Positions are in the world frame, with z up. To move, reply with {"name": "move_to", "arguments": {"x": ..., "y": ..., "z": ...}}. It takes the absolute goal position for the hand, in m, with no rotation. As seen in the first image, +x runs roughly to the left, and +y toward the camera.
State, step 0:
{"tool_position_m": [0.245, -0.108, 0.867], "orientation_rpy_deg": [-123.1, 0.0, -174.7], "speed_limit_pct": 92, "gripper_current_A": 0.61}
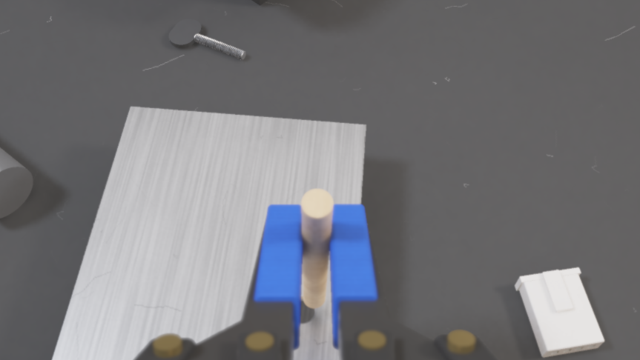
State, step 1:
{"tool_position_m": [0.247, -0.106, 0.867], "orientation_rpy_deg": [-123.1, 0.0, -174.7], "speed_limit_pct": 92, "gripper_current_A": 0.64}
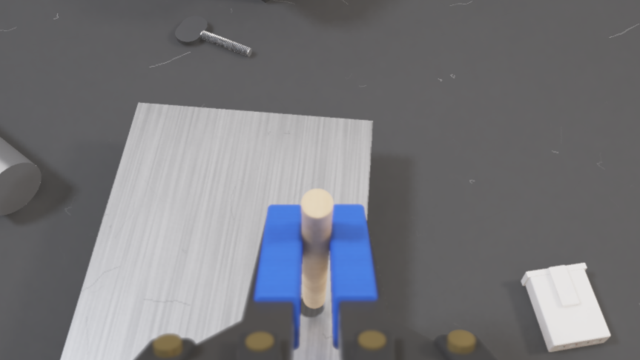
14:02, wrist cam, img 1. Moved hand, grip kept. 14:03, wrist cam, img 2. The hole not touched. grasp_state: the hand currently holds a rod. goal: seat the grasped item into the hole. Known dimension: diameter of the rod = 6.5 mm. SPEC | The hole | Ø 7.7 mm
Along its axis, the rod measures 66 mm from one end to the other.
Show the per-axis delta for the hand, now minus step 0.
[0.002, 0.002, 0.000]
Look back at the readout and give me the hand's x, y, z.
[0.247, -0.106, 0.867]
